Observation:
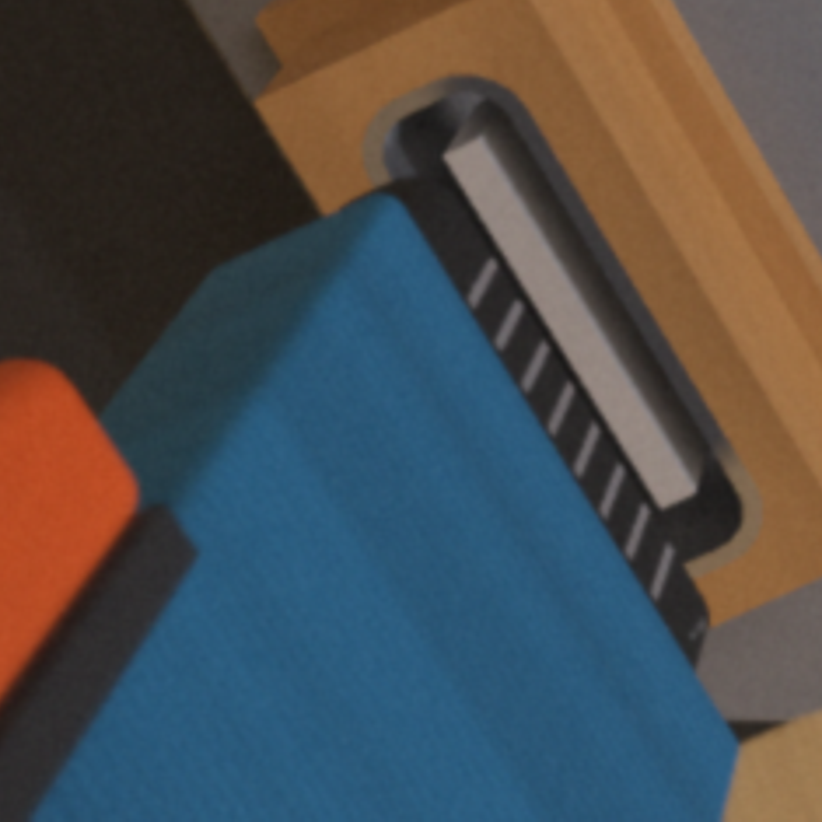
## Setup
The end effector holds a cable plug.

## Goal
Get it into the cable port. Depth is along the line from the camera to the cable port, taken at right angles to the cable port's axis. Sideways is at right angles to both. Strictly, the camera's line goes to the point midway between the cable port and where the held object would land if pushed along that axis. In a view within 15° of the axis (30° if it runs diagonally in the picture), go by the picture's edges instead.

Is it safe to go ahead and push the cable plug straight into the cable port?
Yes. It's lined up and straight, so guide it straight in.
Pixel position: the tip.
x=524, y=428
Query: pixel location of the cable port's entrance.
x=567, y=336
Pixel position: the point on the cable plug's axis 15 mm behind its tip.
x=421, y=649
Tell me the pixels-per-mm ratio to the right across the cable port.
21.0
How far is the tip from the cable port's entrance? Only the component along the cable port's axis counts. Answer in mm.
7.7 mm
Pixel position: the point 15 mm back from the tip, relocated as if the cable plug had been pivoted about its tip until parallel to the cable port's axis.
x=421, y=649
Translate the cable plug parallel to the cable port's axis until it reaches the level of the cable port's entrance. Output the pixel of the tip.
x=567, y=336
